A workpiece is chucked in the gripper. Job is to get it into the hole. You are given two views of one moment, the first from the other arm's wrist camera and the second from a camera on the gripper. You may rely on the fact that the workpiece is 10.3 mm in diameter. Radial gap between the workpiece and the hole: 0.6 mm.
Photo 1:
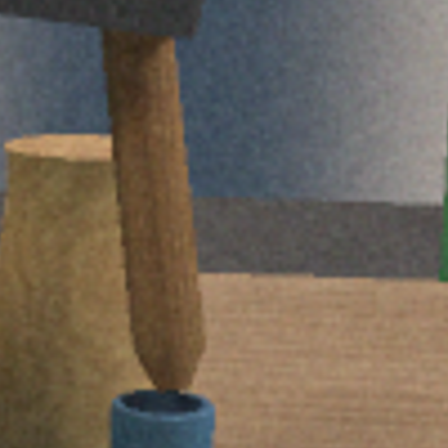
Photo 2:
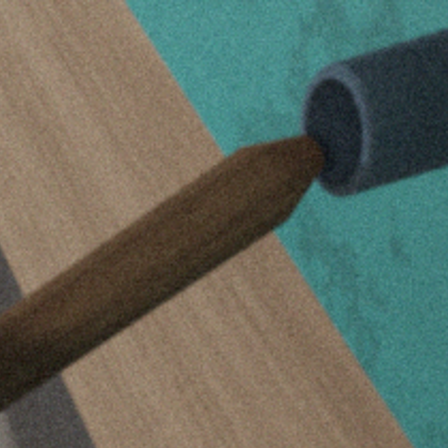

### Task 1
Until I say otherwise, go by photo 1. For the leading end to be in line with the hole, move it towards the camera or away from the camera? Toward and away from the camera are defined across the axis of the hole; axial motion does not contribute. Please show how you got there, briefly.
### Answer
Photo 1: leading end at (173, 390), hole at (162, 402)
Photo 2: leading end at (311, 151), hole at (332, 133)
Let g be the gap along the axis, d the offset away from photo 1's camera, and s the offset to the right in photo 1
s ≈ 1.5 mm
In photo 1 it looks 1.7 mm out along the axis: 0.96 g + 0.28 d = 1.7
In photo 2 it looks 1.3 mm across the axis (down is positive): 0.75 d - 0.66 s = 1.3
Solving: g = 0.9 mm, d = 3.1 mm
Answer: Towards
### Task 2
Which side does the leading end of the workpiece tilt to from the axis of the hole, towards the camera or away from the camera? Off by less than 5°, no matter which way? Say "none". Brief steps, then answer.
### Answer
If it were straight, the workpiece would be seen about 74° from end-on
It's seen about 93° from end-on
Its back end leans 93 - 74 = 19° away from the camera, so its leading end points towards the camera
Answer: Towards
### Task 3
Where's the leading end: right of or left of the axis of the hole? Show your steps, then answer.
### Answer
Leading end at (173, 390), hole at (162, 402)
Gap along the axis ≈ 0.9 mm
Pushed straight in, it lands at (173, 397)
Its miss has a component of 10.5 px right
Scale that way ≈ 7.24 px/mm
Offset = 10.5 / 7.24 = 1.5 mm
Answer: Right
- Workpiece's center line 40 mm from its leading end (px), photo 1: (144, 109)
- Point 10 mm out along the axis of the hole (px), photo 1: (165, 332)
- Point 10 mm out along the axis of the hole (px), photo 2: (245, 159)
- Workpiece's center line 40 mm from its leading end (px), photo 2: (18, 351)
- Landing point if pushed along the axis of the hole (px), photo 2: (319, 149)
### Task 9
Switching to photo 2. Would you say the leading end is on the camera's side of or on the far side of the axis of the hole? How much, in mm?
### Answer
Far side, 3.1 mm
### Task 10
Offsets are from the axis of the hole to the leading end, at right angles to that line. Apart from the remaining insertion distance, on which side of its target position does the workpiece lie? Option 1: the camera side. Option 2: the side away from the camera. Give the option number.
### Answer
2
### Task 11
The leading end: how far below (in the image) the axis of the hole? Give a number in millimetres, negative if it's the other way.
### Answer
1.3
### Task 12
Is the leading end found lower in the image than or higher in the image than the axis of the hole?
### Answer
Lower
